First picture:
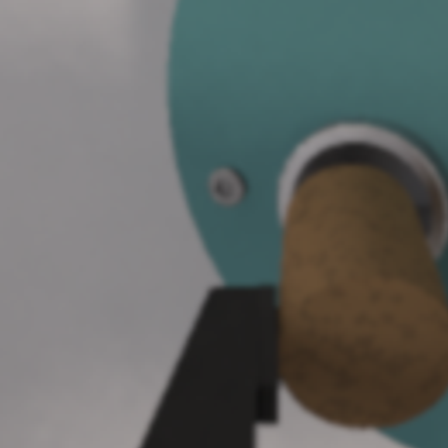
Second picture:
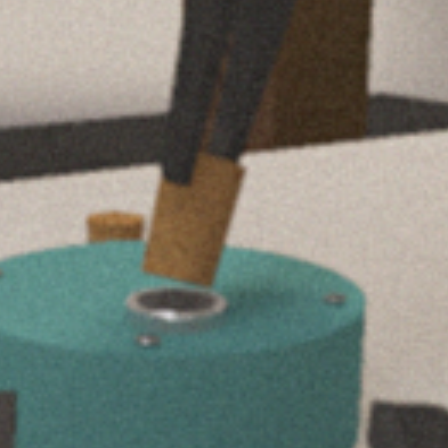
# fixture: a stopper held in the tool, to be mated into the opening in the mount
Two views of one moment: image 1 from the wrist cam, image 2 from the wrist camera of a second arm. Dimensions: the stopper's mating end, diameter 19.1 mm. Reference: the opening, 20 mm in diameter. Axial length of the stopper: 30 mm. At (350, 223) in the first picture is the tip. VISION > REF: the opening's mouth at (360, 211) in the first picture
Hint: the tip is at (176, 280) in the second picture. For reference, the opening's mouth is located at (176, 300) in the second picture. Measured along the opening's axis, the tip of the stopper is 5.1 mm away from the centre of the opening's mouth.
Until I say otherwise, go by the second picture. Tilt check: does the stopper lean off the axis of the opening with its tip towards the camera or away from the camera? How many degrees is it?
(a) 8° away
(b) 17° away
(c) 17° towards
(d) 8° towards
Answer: c

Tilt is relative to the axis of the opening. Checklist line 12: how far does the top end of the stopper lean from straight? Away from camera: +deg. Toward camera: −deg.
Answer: 17°

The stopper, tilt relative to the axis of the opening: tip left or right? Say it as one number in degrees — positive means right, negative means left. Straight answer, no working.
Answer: -13
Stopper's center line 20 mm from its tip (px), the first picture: (361, 306)
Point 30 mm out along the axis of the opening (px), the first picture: (289, 301)
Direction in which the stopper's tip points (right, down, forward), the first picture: [0.01, -0.42, 0.91]
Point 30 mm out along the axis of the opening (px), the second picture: (178, 178)
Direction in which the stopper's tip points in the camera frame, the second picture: [-0.24, 0.97, -0.03]
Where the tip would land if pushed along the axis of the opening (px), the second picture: (175, 300)
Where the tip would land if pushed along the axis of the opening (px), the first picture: (360, 210)
